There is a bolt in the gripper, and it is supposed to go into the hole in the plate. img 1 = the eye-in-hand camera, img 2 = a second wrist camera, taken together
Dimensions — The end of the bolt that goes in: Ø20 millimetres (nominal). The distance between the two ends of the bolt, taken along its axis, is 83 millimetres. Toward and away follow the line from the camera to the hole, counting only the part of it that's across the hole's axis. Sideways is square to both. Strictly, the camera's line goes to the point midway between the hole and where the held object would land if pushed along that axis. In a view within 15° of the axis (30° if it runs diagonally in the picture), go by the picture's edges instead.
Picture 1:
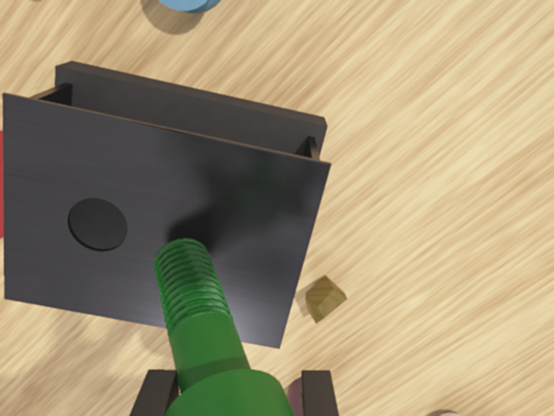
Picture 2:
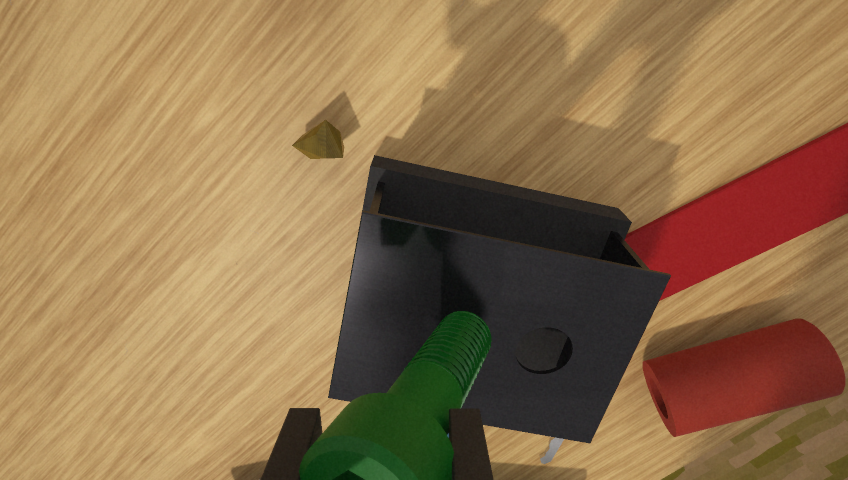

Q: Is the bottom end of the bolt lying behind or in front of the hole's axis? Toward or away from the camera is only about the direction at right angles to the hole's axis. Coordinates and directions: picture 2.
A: in front
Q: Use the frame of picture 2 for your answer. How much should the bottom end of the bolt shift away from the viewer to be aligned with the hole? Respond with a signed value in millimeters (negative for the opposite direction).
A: 18.2
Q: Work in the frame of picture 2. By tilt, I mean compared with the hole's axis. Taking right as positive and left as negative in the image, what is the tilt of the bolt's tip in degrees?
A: 17°
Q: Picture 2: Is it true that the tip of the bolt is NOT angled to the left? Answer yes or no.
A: yes
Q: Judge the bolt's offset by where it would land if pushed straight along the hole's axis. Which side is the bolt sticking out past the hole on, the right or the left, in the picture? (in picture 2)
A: left
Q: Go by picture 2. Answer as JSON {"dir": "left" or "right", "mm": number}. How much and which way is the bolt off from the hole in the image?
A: {"dir": "left", "mm": 26.4}
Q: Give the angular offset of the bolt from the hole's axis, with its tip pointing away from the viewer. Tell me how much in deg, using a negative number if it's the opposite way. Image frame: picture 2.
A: 13
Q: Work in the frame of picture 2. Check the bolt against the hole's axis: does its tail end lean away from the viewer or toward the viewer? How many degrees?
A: toward, 13°
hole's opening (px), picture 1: (97, 225)
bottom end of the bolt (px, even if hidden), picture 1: (181, 259)
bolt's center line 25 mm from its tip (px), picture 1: (195, 307)
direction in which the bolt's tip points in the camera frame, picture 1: [-0.33, -0.51, 0.80]
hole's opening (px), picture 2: (544, 351)
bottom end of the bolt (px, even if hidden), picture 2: (465, 335)
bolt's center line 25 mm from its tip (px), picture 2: (443, 370)
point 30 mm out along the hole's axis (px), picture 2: (563, 409)
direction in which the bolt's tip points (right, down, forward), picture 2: [0.34, -0.25, 0.91]
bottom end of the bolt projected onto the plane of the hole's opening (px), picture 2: (464, 326)
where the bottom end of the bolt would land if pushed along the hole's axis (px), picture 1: (184, 252)
